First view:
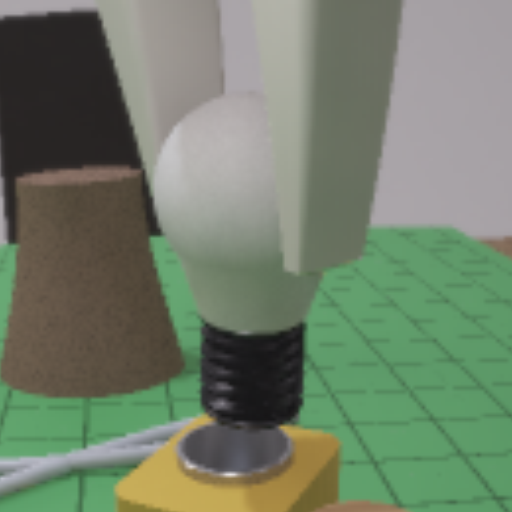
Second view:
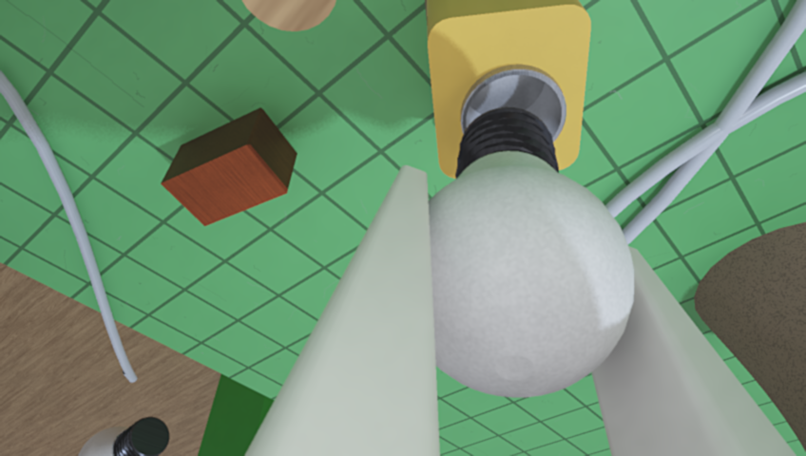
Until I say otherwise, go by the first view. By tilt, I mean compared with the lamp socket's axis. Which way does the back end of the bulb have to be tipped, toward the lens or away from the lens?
Away from the lens

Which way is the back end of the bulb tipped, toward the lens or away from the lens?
Toward the lens

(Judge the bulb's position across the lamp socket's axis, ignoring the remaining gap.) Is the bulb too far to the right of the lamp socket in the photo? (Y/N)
Y

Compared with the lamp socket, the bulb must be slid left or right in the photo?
Left

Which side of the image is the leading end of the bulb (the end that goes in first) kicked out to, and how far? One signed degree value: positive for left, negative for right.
3°
